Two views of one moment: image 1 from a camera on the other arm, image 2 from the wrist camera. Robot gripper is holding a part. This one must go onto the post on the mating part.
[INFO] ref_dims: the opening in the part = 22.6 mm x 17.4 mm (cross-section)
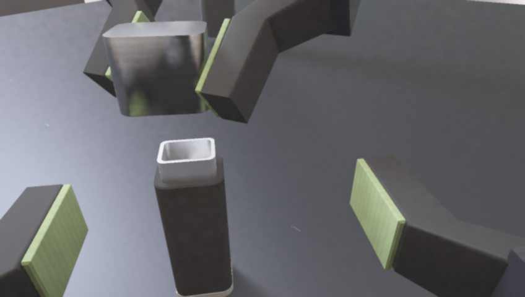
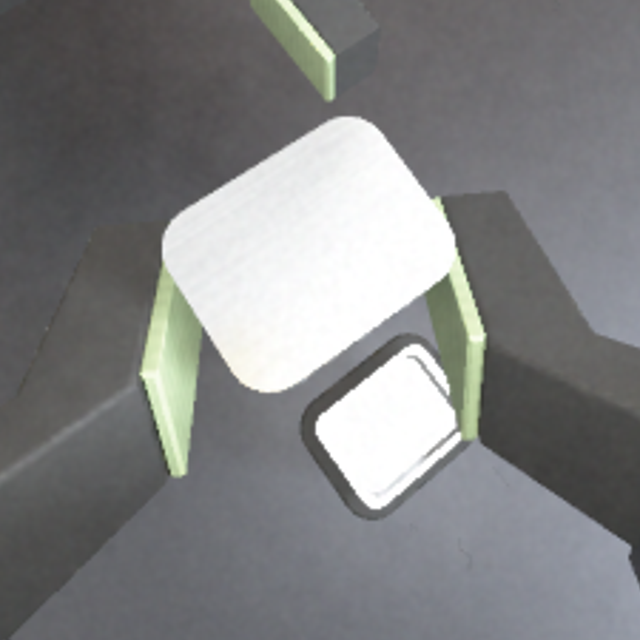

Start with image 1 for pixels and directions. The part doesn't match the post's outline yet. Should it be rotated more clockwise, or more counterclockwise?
It should be rotated more counterclockwise.

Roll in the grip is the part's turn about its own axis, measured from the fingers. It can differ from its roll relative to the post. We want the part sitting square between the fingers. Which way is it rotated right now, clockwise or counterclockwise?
Right now it's rotated counterclockwise, by 29°.

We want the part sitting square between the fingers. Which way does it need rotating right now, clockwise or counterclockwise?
It needs rotating clockwise, by 29°.

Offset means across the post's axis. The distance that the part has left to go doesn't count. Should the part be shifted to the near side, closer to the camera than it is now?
No

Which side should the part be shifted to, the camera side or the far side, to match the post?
The far side, 21.7 mm.

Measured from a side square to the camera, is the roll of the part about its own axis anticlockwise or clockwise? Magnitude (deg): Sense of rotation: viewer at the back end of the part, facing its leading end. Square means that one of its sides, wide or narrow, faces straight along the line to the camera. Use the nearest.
clockwise, 10 degrees

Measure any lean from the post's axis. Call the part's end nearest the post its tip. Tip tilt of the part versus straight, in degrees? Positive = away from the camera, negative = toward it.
-2°

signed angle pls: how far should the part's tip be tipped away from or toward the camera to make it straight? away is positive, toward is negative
+2°

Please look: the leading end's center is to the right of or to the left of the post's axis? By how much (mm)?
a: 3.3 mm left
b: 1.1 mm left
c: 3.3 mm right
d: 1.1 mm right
a

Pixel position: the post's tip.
[187, 149]

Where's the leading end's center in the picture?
[169, 101]

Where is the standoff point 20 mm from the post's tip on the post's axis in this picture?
[180, 103]

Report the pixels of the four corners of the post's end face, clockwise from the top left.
[161, 141], [214, 137], [214, 158], [156, 163]

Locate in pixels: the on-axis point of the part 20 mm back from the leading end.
[158, 31]

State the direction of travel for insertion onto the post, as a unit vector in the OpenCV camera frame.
[0.00, 0.85, 0.53]

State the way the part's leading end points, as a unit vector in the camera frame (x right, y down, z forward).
[0.01, 0.87, 0.49]

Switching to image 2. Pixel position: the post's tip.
[396, 423]

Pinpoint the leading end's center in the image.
[312, 276]

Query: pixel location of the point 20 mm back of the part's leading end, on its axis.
[311, 247]

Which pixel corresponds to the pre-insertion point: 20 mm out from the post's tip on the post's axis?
[408, 425]

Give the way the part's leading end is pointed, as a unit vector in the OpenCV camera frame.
[-0.10, 0.30, 0.95]

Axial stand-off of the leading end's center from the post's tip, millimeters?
30.2 mm

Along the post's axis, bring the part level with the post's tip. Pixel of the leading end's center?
[316, 309]

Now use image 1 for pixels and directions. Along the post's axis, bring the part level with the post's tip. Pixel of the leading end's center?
[182, 183]

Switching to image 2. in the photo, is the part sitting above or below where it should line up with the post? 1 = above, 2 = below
1

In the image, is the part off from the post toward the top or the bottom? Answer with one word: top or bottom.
top
